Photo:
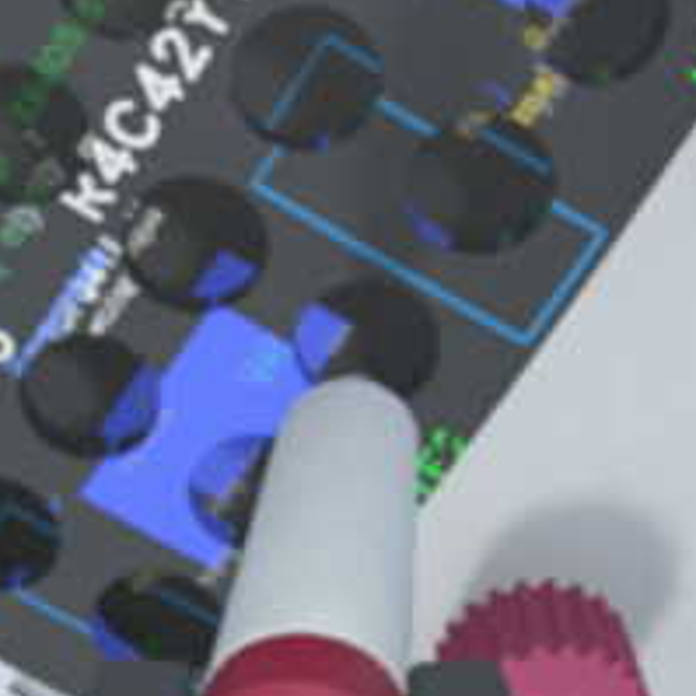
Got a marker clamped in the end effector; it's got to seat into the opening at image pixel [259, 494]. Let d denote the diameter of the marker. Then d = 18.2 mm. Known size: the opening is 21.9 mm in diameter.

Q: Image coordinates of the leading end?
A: (358, 375)

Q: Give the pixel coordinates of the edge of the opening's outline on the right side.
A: (331, 493)

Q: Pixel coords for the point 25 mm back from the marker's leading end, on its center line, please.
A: (349, 433)

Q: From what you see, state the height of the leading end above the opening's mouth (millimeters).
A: 3

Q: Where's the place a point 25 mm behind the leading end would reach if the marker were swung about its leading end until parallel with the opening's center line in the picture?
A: (365, 450)

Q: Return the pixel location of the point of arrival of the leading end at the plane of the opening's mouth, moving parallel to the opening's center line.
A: (357, 366)

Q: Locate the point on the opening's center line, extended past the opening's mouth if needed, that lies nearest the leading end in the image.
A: (258, 504)

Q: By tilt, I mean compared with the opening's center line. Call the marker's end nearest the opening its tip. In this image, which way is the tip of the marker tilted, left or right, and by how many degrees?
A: Right, 5 degrees

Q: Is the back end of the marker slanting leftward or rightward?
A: It slants leftward.

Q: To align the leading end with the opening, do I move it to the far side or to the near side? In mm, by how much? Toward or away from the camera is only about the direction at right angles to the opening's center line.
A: 22 mm to the far side

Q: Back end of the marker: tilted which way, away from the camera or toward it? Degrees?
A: Toward the camera, 6°

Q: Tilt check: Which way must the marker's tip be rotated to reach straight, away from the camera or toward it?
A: The tip must be rotated 6° toward the camera.
